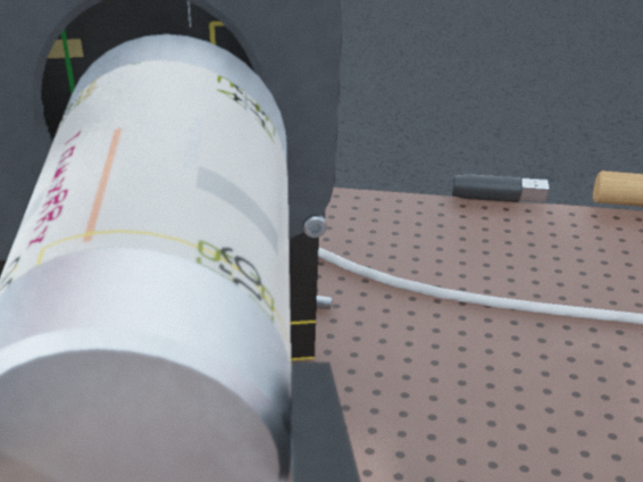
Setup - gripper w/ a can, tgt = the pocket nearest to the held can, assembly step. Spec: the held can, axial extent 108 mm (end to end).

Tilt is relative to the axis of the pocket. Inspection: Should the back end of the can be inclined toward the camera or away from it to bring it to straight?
The back end should be inclined 3° toward the camera.
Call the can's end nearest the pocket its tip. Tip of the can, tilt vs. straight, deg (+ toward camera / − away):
3°
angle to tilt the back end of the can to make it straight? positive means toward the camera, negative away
+3°
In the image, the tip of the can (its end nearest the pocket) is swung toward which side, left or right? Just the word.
right
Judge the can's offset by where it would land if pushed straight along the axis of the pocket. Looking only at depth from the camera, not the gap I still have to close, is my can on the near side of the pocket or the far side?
It's on the far side.
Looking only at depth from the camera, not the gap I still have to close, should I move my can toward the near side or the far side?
Toward the near side.
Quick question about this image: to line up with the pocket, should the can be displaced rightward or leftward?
It should be displaced leftward.
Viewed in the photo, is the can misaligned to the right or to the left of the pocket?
Right
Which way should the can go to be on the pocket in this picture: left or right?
left
